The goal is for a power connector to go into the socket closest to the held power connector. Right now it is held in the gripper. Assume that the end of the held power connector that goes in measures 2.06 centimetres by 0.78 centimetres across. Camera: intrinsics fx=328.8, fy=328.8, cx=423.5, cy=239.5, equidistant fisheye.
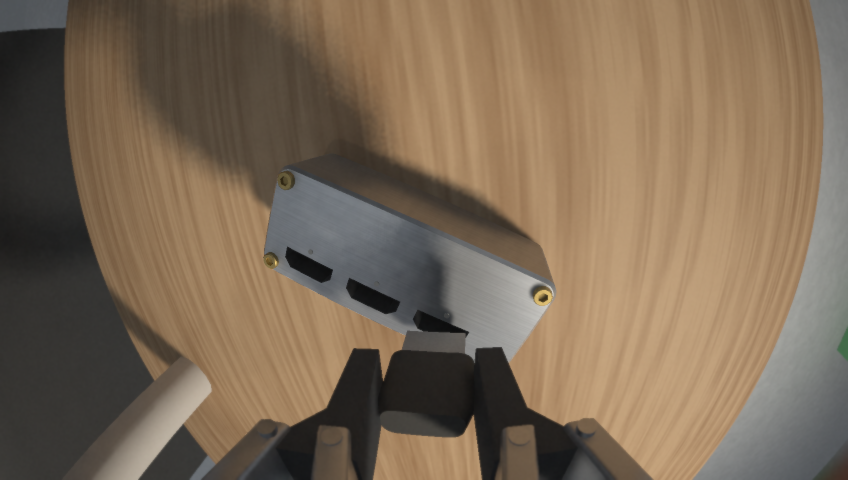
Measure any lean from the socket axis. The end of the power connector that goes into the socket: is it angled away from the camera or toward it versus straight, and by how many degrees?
Away from the camera, 1.6°

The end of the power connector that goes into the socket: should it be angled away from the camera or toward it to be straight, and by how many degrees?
Toward the camera, 1.6°

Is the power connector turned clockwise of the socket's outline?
No.

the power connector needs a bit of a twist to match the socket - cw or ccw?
cw

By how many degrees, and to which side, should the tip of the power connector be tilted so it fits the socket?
3.9° to the right
